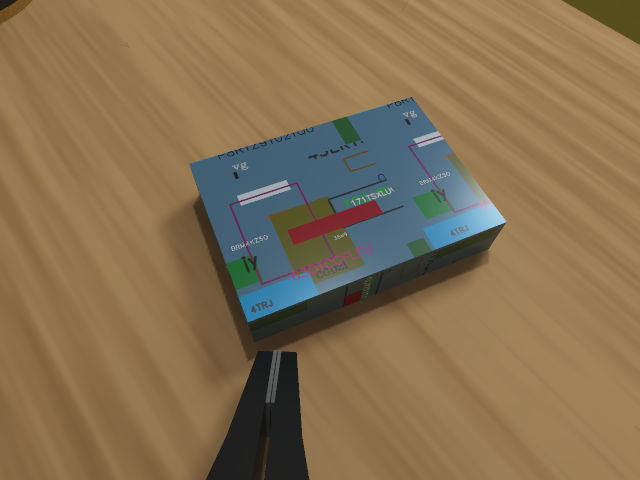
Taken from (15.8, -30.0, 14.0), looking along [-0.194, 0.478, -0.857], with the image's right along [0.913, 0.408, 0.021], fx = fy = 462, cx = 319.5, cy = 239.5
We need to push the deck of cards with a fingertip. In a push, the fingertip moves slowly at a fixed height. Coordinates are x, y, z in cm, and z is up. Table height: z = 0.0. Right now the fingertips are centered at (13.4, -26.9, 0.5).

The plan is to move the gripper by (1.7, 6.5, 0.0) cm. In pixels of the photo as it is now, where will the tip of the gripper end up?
(404, 217)

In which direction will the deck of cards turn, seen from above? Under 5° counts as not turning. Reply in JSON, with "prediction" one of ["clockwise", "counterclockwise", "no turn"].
{"prediction": "counterclockwise"}

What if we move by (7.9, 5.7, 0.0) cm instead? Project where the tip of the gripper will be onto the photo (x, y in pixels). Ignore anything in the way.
(582, 305)
